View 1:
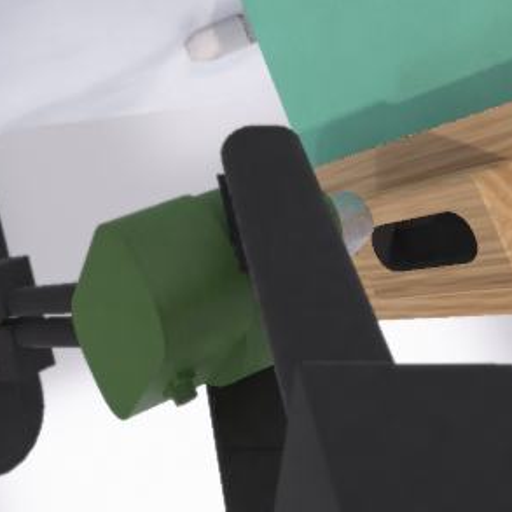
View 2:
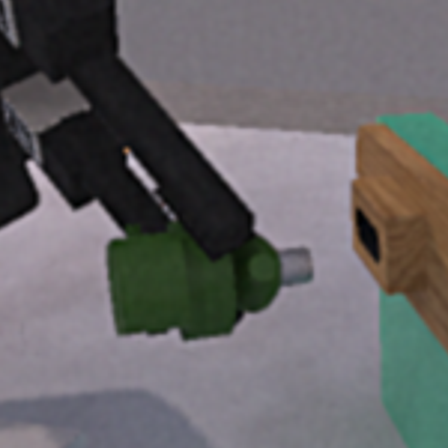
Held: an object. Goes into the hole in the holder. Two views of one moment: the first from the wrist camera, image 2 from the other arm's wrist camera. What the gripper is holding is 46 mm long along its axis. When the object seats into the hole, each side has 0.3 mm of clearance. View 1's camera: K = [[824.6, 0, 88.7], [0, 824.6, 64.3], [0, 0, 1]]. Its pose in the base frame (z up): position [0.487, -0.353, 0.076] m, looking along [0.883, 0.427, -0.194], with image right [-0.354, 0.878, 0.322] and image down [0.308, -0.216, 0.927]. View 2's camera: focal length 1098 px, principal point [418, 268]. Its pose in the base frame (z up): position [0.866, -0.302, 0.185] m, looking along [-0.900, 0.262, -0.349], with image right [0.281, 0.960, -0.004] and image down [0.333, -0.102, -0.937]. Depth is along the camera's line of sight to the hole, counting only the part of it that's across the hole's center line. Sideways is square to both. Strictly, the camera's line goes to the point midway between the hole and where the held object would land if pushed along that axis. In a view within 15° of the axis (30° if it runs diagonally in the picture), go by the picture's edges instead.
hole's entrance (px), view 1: [420, 243]
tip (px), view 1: [337, 237]
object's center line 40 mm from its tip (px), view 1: [142, 315]
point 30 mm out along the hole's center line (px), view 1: [296, 297]
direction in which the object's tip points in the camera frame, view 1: [0.90, -0.24, 0.37]
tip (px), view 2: [301, 266]
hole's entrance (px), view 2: [367, 234]
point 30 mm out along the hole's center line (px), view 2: [248, 246]
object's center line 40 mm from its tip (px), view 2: [137, 286]
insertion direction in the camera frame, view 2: [0.96, -0.10, 0.26]
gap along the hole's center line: 0.0171 m
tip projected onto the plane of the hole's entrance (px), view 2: [368, 259]
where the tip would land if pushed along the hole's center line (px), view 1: [406, 209]
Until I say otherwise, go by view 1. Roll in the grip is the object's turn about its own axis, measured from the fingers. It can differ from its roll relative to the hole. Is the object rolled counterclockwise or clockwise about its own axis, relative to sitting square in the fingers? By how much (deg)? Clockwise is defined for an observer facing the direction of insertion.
clockwise, 25 deg
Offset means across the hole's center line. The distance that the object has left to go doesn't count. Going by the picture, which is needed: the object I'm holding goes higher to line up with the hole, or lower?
lower
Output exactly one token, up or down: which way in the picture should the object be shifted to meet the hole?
down
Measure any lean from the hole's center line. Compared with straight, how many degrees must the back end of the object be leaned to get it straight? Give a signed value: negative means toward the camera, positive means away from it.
-4°
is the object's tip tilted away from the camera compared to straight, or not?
no
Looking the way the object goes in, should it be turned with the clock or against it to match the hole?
With it
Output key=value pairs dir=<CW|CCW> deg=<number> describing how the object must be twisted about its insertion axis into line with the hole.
dir=CW deg=22
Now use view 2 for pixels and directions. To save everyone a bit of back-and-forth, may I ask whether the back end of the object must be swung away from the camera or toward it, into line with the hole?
Away
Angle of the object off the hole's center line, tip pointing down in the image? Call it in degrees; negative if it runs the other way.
-1
